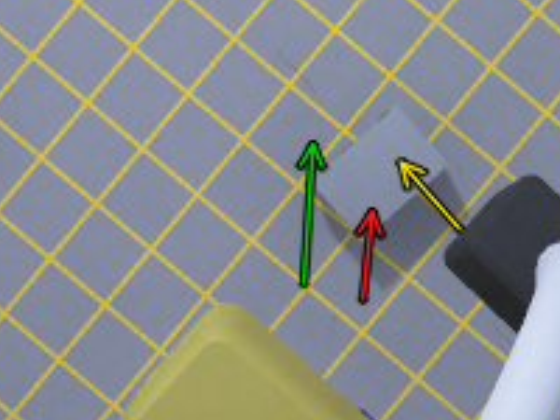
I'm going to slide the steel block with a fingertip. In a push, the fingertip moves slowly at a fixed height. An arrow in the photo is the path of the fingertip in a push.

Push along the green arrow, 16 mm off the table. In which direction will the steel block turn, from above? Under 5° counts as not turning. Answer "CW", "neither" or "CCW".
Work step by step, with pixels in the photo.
The push goes from (304, 284) to (313, 144).
In the photo, it goes mostly up.
The center of mass is at (377, 172).
The push's line passes left of the center of mass.
Pushing up, left of the center of mass, turns it clockwise.
Answer: CW
